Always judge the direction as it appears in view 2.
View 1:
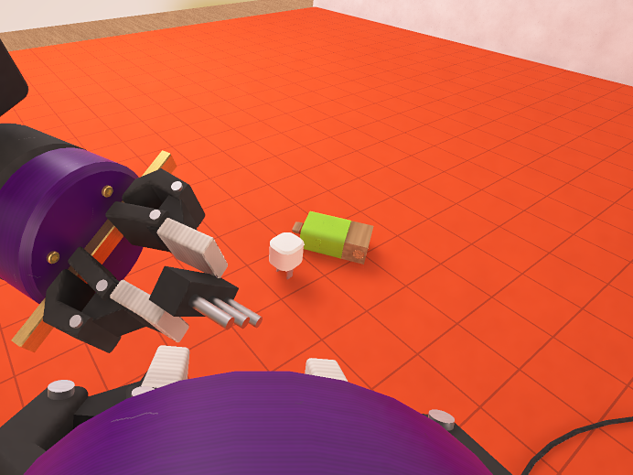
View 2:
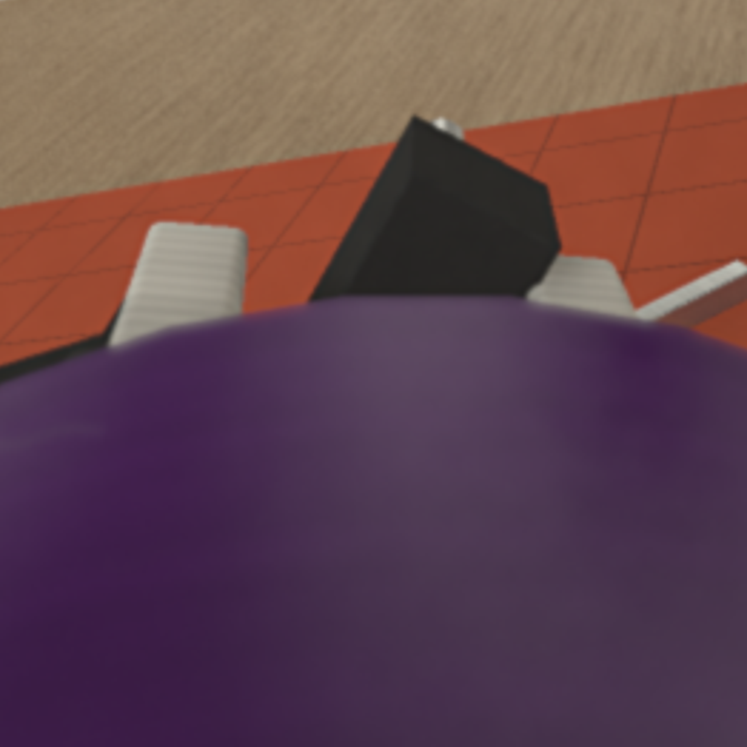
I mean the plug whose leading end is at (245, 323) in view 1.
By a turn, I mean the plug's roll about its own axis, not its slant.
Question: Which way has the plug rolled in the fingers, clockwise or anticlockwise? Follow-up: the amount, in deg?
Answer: clockwise, 22.4°
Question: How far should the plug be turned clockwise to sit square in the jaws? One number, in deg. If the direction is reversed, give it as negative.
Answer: -22.4
